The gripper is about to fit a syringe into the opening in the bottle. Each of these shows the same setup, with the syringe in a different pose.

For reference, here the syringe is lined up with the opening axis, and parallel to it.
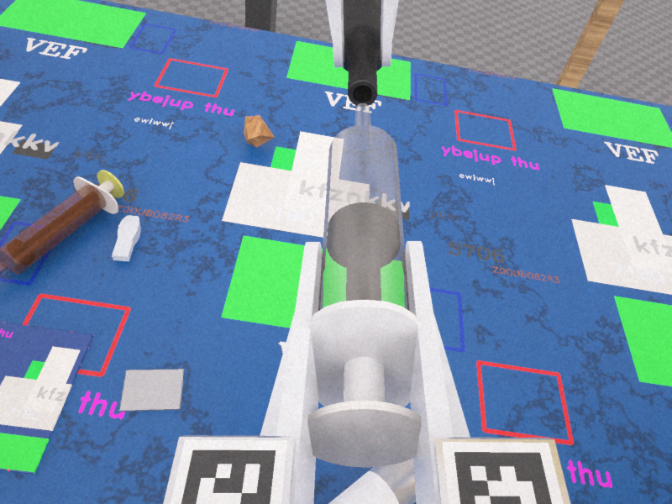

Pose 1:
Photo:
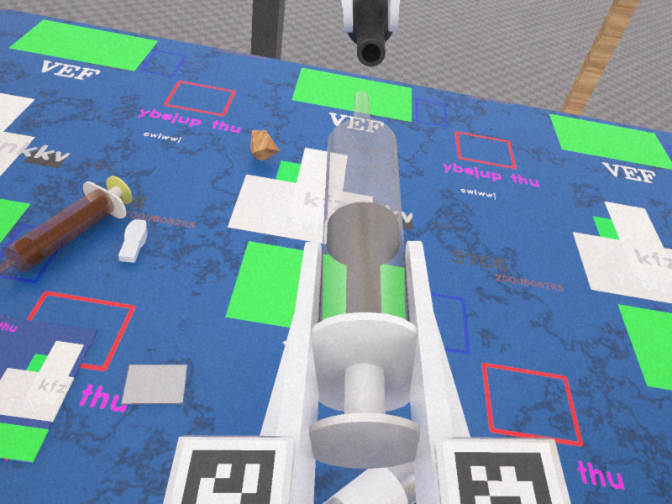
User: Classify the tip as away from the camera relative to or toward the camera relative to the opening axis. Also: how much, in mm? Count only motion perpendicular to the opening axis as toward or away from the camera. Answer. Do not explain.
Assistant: away, 2.9 mm

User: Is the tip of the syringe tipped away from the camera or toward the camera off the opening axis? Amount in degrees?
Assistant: toward, 9°

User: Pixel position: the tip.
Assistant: (361, 96)

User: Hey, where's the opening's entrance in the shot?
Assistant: (371, 53)

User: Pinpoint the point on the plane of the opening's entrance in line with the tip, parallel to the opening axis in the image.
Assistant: (361, 61)

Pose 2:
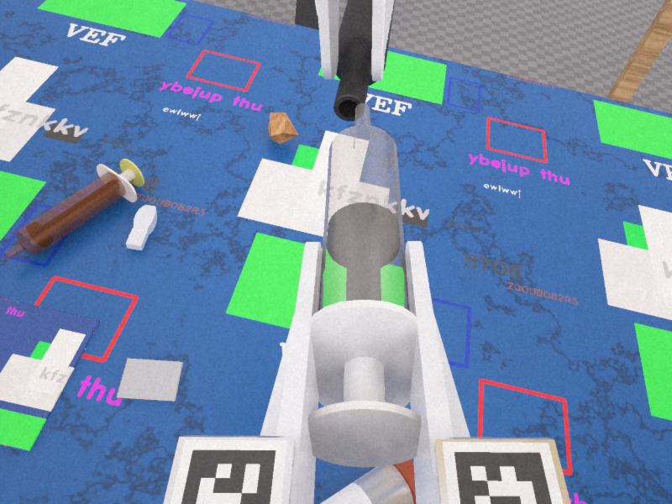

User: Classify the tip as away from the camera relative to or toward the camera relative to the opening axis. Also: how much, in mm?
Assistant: toward, 1.6 mm

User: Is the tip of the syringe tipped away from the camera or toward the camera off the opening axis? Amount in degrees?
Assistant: away, 2°

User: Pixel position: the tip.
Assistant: (362, 109)

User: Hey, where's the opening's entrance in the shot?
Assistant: (348, 108)

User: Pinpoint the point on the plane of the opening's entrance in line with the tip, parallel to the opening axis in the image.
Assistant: (363, 107)

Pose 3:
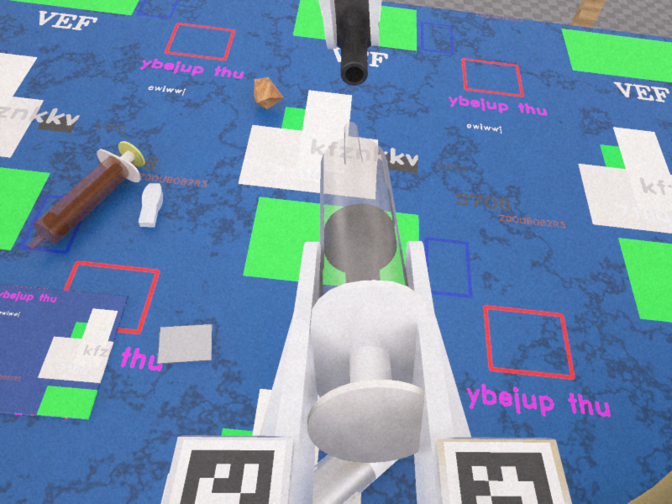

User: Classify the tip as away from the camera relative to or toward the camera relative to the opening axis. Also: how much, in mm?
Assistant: toward, 0.3 mm

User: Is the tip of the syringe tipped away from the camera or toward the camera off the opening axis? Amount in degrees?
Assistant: away, 12°

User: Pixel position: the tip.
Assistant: (350, 128)

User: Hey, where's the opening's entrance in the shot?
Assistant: (354, 74)

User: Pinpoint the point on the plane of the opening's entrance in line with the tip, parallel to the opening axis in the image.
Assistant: (351, 73)

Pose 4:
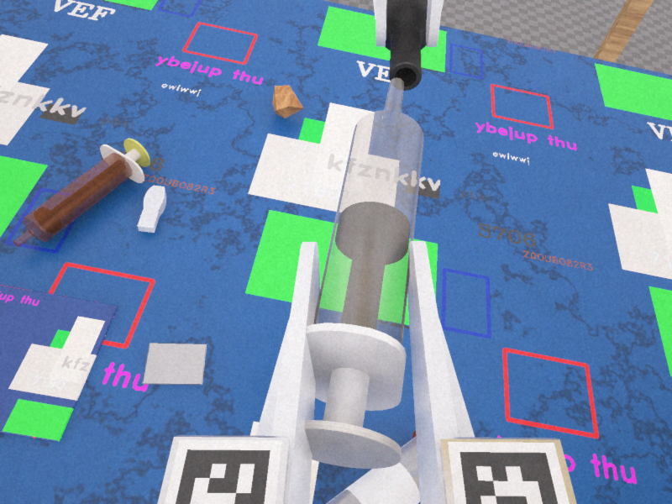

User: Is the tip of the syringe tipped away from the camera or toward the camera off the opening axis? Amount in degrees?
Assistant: toward, 5°

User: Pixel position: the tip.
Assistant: (396, 83)

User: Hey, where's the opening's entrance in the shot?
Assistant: (405, 77)

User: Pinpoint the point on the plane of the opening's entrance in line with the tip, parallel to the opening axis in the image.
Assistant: (397, 77)

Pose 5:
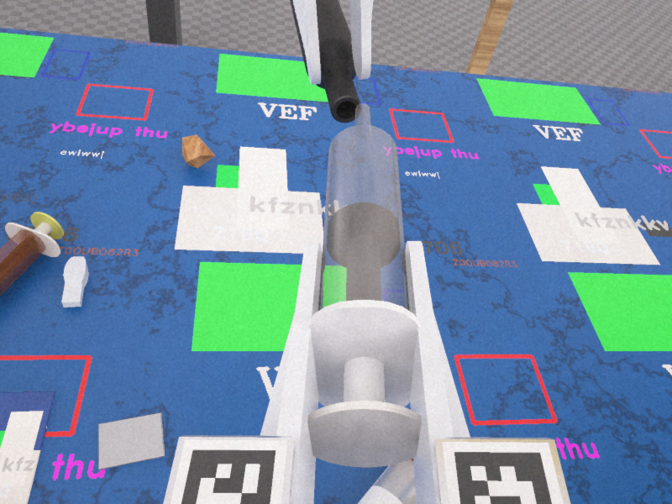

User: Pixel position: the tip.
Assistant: (362, 109)

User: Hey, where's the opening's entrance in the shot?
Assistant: (346, 110)

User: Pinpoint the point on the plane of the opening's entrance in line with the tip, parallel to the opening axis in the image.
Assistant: (362, 108)

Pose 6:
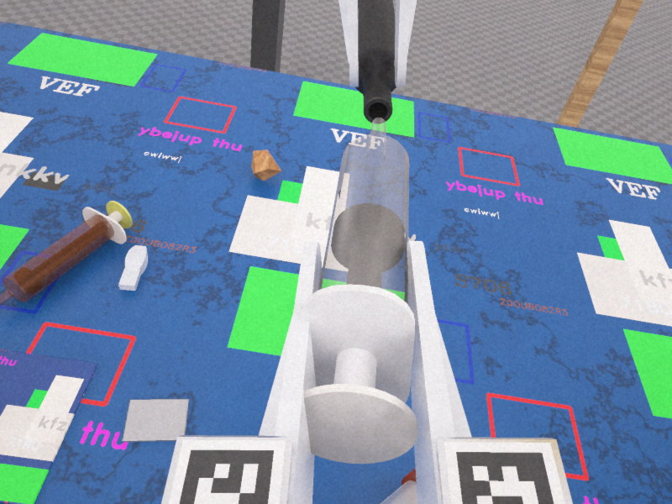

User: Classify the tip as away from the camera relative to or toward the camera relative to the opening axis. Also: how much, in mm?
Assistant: toward, 0.2 mm

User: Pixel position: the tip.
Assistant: (379, 123)

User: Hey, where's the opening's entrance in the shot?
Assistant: (377, 111)

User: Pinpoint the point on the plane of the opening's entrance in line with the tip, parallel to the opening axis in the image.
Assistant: (378, 110)
